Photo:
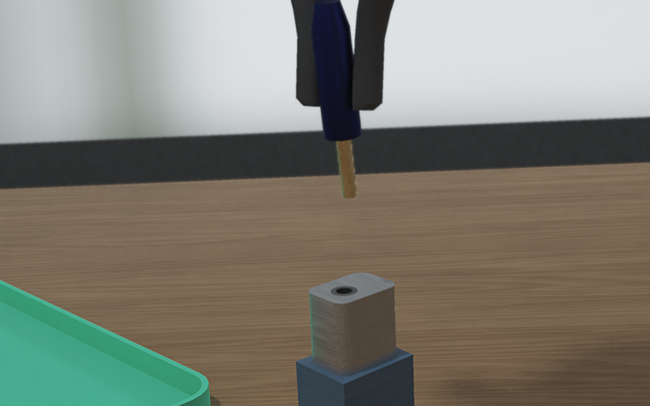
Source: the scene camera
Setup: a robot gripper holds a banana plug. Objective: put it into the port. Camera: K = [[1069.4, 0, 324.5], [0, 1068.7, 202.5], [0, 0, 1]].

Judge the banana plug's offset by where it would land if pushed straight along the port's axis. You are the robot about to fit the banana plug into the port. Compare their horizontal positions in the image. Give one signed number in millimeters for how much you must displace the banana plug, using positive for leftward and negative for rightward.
+3 mm
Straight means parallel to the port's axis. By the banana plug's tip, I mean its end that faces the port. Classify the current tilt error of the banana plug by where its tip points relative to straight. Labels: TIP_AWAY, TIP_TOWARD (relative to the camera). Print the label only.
TIP_AWAY
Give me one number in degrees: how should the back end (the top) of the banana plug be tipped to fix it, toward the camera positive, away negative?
-7°
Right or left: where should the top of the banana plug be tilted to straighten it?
right
